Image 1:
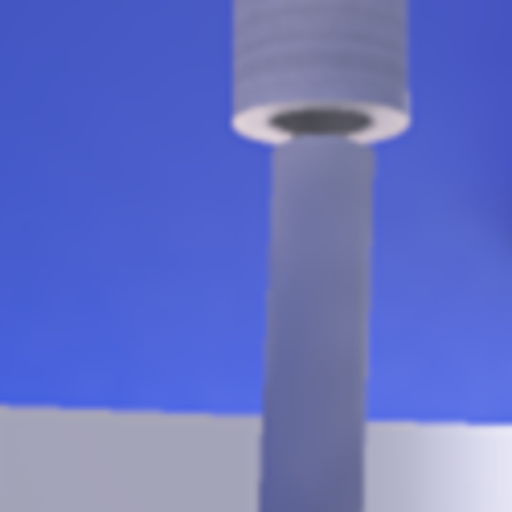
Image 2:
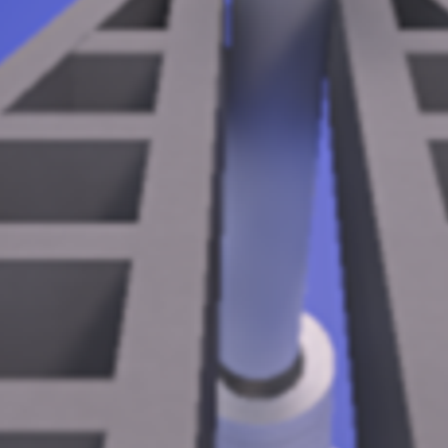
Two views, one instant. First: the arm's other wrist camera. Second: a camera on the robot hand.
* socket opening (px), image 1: (320, 123)
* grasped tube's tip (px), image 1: (323, 152)
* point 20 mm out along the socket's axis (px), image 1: (321, 384)
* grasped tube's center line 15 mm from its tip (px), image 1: (316, 343)
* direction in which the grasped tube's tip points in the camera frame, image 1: [0.04, -0.98, 0.22]
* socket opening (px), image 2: (259, 360)
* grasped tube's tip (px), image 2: (256, 340)
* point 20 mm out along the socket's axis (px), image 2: (259, 207)
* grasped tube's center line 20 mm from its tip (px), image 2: (266, 200)
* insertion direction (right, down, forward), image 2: [0.00, 0.83, 0.56]
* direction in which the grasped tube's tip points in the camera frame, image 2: [-0.04, 0.78, 0.63]
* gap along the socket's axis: 2.1 mm
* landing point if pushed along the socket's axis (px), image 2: (256, 354)
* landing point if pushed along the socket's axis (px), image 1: (323, 125)

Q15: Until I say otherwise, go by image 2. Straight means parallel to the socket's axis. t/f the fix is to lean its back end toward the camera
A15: false

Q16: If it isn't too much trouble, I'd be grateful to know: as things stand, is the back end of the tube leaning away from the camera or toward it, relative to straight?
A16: Toward

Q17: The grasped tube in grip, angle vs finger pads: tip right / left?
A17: left

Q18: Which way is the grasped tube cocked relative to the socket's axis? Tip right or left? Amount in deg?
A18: left, 2 degrees

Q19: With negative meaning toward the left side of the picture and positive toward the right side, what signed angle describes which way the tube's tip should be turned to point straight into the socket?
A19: +2°
